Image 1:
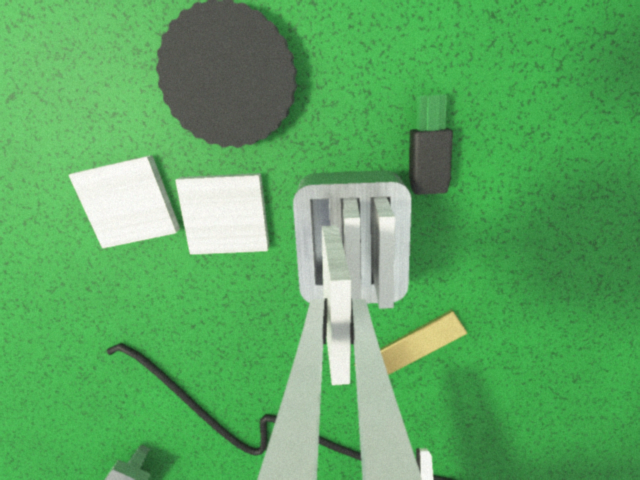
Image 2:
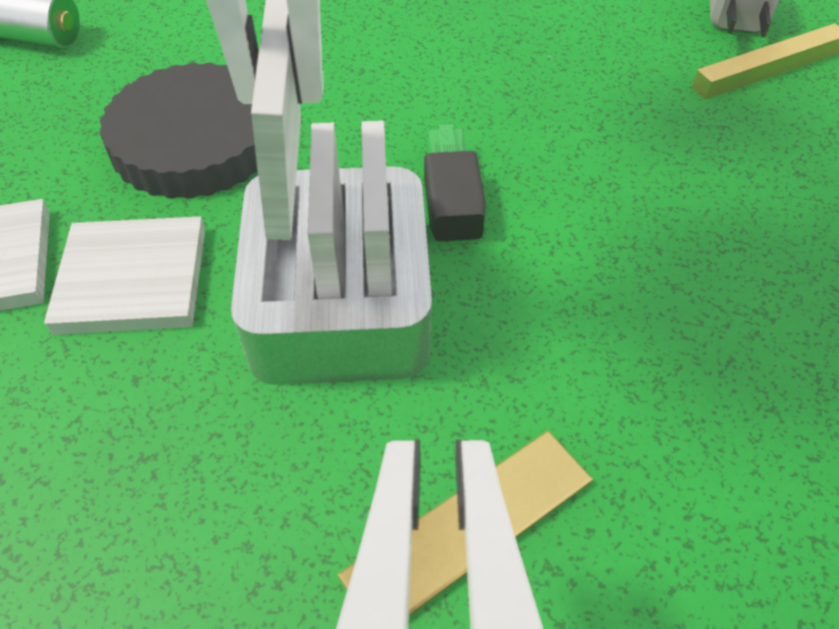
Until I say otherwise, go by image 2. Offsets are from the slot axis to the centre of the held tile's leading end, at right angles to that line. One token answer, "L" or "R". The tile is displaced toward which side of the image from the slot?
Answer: R
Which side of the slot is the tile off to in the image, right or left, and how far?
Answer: Right, 4.0 mm
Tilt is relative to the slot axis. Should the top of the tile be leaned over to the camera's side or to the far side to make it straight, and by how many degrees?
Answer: To the far side, 5 degrees.
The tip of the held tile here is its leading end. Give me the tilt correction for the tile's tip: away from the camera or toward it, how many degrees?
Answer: Toward the camera, 5°
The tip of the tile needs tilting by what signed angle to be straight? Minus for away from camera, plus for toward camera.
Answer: +5°
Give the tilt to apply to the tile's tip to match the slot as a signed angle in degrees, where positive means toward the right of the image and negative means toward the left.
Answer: +4°
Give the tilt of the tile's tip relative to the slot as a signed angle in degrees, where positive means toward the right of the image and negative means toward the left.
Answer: -4°
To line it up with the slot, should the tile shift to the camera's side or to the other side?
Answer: the other side
